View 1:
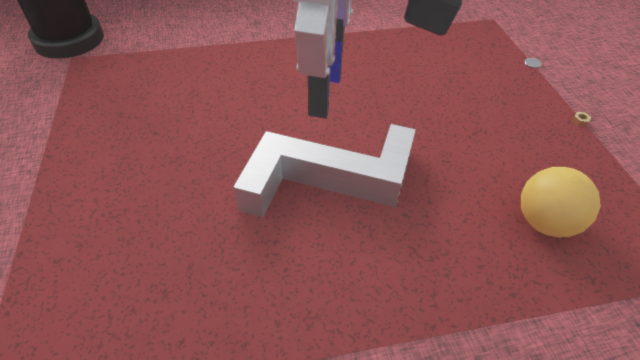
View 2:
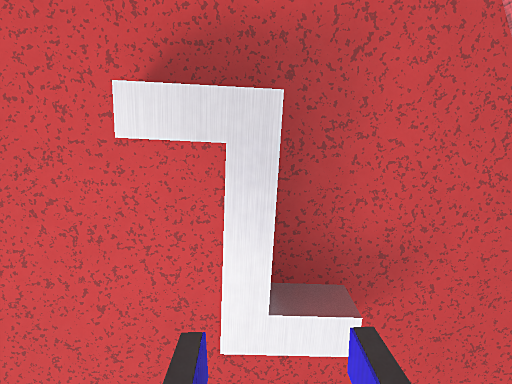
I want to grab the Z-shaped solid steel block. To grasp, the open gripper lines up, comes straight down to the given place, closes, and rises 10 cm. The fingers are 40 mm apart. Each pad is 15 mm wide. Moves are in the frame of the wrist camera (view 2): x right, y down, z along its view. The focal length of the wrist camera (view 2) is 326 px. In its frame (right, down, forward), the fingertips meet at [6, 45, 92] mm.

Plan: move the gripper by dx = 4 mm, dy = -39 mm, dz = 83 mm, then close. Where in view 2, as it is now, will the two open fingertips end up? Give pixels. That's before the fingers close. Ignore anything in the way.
[238, 204] and [312, 203]

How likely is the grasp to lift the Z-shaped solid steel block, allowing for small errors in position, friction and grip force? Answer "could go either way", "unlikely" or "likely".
unlikely

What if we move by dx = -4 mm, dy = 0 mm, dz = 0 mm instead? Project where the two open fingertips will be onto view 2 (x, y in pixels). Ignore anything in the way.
[193, 354] and [335, 350]

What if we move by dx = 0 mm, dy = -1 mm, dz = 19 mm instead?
[215, 323] and [332, 319]

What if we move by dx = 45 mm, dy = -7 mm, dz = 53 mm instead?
[327, 278] and [416, 276]

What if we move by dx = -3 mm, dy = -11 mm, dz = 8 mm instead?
[202, 304] and [332, 300]

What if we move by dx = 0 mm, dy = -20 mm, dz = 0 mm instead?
[207, 283] and [348, 279]

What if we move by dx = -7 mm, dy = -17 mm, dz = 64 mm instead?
[212, 252] and [295, 250]

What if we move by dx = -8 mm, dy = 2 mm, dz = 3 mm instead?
[180, 355] and [317, 351]

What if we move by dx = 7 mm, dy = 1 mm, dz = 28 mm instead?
[238, 320] and [347, 317]
